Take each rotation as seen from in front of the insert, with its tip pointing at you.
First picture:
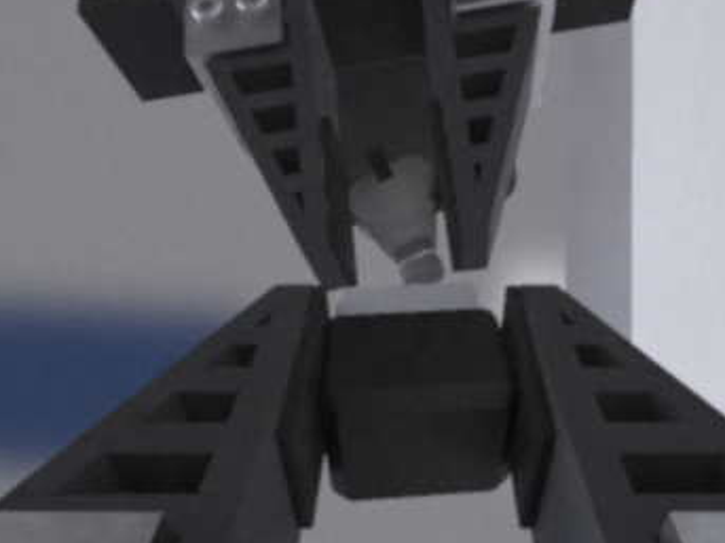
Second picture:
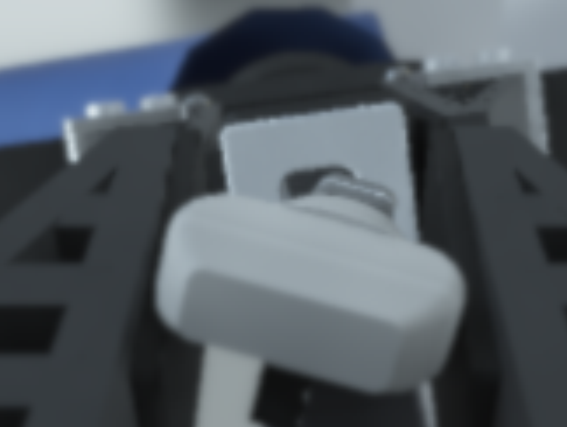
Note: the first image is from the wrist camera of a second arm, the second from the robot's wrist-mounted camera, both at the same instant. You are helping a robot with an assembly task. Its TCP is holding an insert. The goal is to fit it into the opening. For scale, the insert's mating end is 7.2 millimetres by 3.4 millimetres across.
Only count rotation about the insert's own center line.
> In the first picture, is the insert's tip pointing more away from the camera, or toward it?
Toward

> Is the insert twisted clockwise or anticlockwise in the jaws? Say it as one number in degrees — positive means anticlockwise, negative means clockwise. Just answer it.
14

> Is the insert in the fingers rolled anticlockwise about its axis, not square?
Yes
